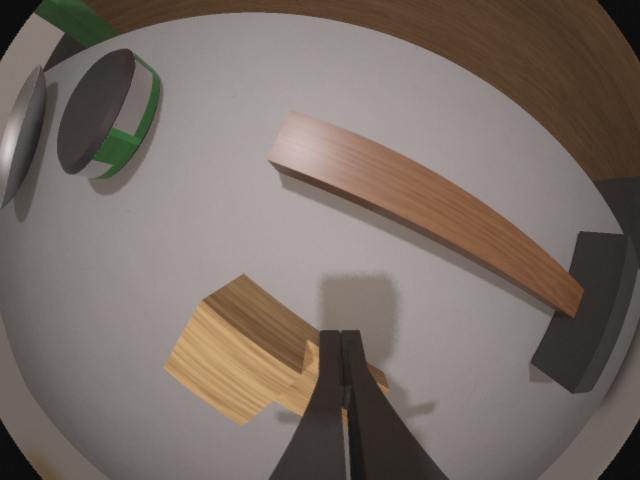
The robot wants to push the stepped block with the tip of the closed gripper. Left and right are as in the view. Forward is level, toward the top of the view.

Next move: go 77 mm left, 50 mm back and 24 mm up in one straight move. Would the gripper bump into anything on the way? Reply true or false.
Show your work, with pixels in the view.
Path of the gripper's tip: (339, 342) to (176, 430)
Height above the table: 19 mm to 43 mm
After 7 mm, a finger hits the stepped block at (305, 346).
Answer: true
